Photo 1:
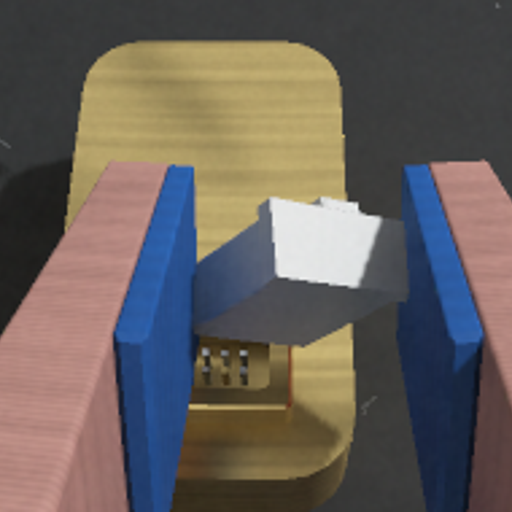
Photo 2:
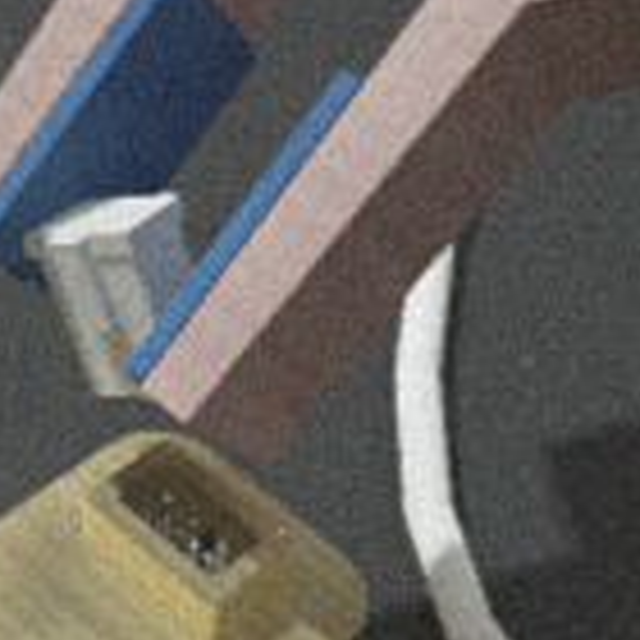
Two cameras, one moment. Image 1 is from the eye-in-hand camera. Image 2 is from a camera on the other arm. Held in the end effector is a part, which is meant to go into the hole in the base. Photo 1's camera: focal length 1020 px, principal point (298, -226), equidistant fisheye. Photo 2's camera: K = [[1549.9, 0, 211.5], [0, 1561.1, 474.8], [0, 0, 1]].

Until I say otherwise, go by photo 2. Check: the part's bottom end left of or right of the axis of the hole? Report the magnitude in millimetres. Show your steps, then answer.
Lower end at (162, 381), hole at (188, 517)
Gap along the axis ≈ 15.1 mm
Pushed straight in, it lands at (153, 487)
Its miss has a component of 37.6 px left
Scale that way ≈ 10.14 px/mm
Offset = 37.6 / 10.14 = 3.7 mm
So: Left, 3.7 mm
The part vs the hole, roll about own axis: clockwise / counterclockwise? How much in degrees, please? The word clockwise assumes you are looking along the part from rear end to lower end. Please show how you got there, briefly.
Across its lower end, its midline runs from (138, 399) to (185, 364)
Matched to the hole, that would run from (136, 399) to (187, 364)
So it's rolled about 5° counterclockwise
So: Counterclockwise, 5 degrees
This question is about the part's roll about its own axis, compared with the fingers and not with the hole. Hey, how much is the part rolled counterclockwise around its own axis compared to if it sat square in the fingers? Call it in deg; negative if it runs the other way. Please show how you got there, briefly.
Across its lower end, its midline runs from (138, 399) to (185, 364)
Square in the fingers, that would run from (136, 399) to (187, 364)
So it's rolled about 6° counterclockwise
So: 6
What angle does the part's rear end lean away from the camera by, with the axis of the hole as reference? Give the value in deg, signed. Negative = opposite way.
22
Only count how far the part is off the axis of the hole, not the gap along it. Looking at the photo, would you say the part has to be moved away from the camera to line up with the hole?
No
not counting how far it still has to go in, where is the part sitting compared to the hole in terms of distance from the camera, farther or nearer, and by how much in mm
farther, 3.3 mm
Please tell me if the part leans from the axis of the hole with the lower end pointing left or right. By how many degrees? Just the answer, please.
Right, 25 degrees
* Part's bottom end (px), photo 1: (245, 310)
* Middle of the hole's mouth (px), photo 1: (204, 356)
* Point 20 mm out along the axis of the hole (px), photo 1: (187, 290)
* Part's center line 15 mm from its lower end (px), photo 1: (338, 254)
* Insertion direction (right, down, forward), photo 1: [0.00, 0.77, 0.64]
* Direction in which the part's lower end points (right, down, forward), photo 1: [-0.55, 0.66, 0.51]
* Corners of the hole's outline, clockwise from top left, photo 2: (113, 495), (165, 458), (264, 539), (212, 580)
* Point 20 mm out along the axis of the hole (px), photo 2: (204, 374)
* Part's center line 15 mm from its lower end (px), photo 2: (102, 232)
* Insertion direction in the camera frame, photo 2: [-0.08, 0.65, 0.76]
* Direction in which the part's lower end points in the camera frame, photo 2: [0.33, 0.84, 0.42]
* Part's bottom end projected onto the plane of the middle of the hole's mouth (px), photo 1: (251, 357)
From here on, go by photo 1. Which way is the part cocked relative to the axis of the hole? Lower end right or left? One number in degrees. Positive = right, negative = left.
-33
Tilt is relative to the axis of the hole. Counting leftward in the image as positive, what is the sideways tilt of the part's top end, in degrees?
-33°
